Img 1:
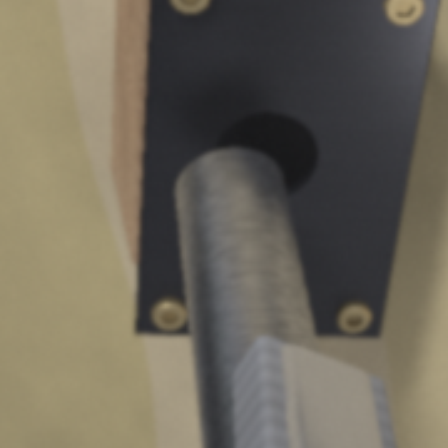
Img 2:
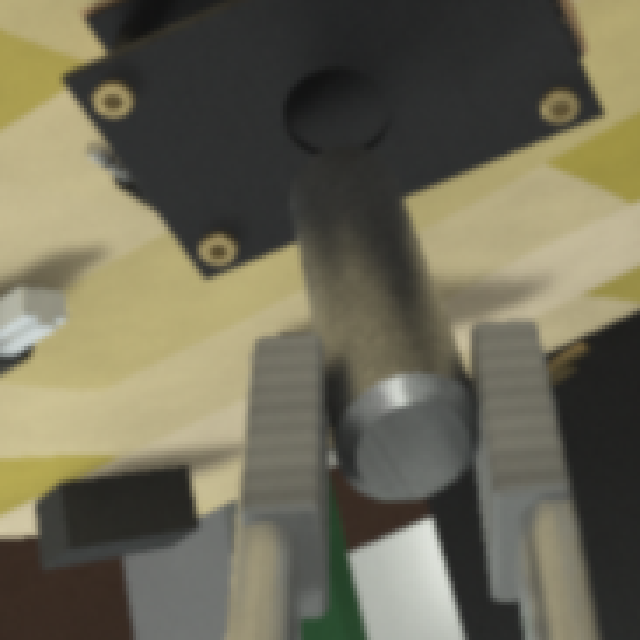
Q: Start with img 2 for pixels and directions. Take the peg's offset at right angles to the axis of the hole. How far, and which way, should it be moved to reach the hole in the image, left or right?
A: 0.9 mm left
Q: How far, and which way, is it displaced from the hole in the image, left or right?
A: 0.9 mm right
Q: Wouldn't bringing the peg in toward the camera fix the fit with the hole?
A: Yes
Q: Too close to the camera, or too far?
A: Too far.
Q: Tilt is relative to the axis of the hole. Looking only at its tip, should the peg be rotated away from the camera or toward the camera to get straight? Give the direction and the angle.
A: Toward the camera, 9°
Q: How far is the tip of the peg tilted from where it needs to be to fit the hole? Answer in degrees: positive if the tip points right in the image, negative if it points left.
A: -7°
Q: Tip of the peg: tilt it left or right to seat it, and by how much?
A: Right by 7°
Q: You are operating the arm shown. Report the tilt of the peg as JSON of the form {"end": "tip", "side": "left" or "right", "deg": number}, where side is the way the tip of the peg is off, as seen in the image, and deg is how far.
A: {"end": "tip", "side": "left", "deg": 7}
